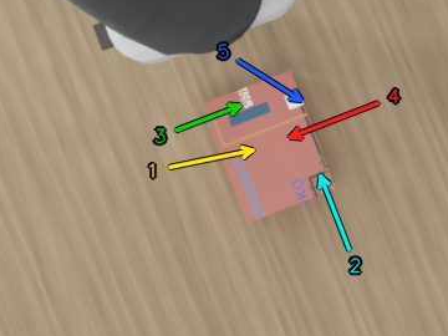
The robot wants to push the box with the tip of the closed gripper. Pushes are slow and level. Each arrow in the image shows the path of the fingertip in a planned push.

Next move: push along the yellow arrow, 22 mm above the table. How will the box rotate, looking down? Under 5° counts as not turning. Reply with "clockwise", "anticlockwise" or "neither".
neither

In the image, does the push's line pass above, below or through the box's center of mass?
Through it

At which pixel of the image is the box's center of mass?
(269, 145)

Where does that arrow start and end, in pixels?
From (170, 167) to (252, 150)
